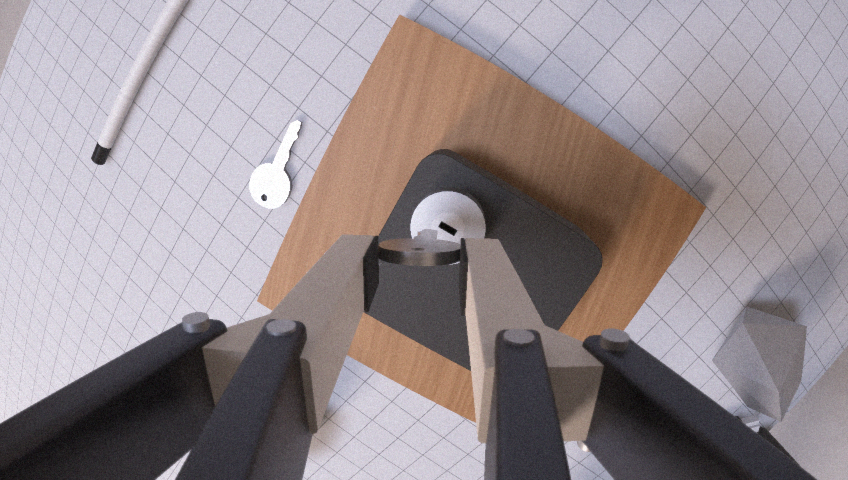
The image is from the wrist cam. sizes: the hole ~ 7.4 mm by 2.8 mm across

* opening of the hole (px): (447, 228)
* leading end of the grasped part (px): (427, 232)
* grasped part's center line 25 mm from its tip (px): (423, 243)
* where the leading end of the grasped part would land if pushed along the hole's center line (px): (430, 226)
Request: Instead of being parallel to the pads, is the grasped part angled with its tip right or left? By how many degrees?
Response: 1.8° right
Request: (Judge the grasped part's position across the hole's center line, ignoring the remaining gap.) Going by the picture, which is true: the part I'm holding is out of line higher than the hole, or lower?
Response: higher
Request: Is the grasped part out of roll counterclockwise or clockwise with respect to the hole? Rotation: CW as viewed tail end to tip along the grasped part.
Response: counterclockwise
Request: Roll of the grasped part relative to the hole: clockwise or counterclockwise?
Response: counterclockwise
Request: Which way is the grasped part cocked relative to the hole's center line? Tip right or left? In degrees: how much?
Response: 2.4° left
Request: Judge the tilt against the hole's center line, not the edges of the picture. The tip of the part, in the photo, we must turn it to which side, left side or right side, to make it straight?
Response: right
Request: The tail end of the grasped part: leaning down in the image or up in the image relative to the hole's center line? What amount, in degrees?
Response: 5.8° up
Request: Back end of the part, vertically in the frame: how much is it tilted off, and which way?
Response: 5.8°, up
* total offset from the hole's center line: 6.8 mm
